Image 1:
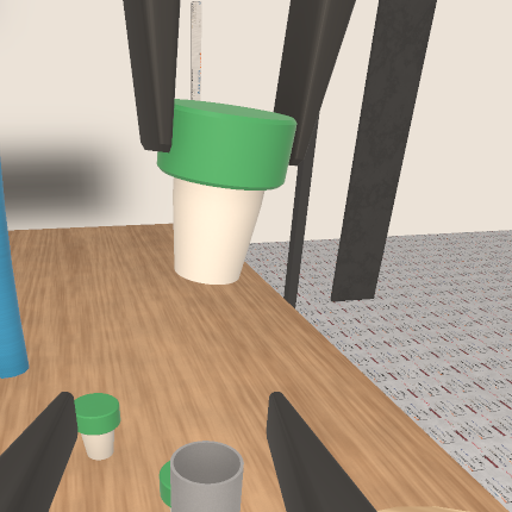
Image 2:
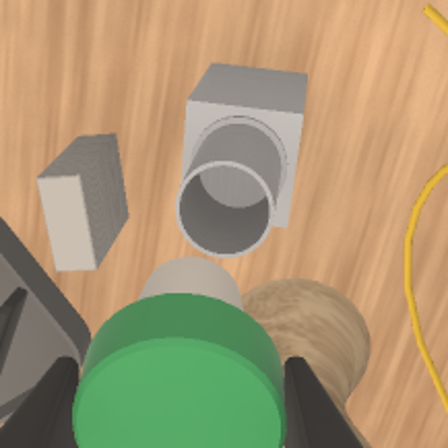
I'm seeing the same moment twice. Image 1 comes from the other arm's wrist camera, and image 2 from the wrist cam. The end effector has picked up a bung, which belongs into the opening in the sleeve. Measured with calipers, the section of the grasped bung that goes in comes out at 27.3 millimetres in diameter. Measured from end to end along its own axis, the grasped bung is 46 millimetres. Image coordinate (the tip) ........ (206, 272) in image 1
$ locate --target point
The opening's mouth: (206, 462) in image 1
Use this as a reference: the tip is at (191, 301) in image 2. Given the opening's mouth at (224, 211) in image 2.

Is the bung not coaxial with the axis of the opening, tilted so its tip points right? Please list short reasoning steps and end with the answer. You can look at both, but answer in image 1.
Tip at (206, 272)
30 mm back along its center line: (220, 173)
If it were straight, that would be at (208, 171)
The difference has a component of 11.8 px right
At about 3.35 px/mm, that's 11.8 / 3.35 = 3.5 mm
Its back end leans asin(3.5 / 30) = 7° that way, so its tip points left
Answer: No
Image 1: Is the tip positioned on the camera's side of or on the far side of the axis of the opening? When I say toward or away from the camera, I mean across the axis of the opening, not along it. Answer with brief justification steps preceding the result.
Image 1: tip at (206, 272), opening at (206, 462)
Image 2: tip at (191, 301), opening at (224, 211)
Let g be the gap along the axis, d the offset away from image 1's camera, and s the offset to the right in image 1
s ≈ -1.5 mm
In image 1 it looks 63.2 mm out along the axis: 0.79 g + 0.61 d = 63.2
In image 2 it looks 20.6 mm out along the axis: 0.33 g - 0.93 d + 0.13 s = 20.6
Solving: g = 76.3 mm, d = 4.7 mm
Answer: Far side
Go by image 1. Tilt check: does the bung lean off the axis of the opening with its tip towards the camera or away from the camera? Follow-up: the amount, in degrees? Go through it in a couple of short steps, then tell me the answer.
If it were straight, the bung would be seen about 74° from end-on
It's seen about 71° from end-on
Its back end leans 74 - 71 = 3° towards the camera, so its tip points away from the camera
Answer: Away, 3 deg
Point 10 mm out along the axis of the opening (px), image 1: (207, 442)
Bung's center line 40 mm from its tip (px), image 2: (180, 410)
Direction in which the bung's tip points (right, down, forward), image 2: [0.03, -0.61, 0.79]
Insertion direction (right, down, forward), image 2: [0.12, -0.54, 0.84]
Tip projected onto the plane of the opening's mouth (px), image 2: (226, 194)
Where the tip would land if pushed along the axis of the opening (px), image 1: (203, 454)
